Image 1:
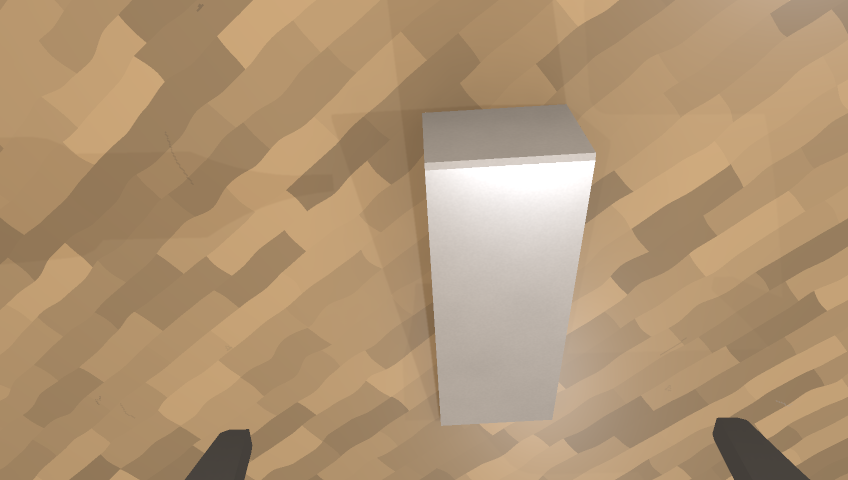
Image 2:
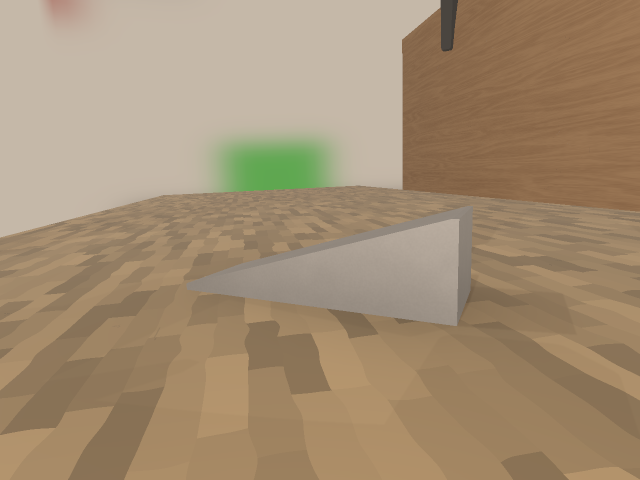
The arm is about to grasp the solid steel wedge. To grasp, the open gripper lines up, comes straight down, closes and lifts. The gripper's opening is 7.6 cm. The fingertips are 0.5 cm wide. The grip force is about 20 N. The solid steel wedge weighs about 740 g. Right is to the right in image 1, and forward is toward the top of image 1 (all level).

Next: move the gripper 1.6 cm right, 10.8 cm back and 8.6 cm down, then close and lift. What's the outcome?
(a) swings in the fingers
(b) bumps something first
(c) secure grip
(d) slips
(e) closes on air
e

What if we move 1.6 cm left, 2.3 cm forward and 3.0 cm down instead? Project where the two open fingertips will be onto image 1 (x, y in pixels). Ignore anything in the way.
[179, 226] and [590, 217]

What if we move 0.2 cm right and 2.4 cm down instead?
[283, 344] and [674, 335]
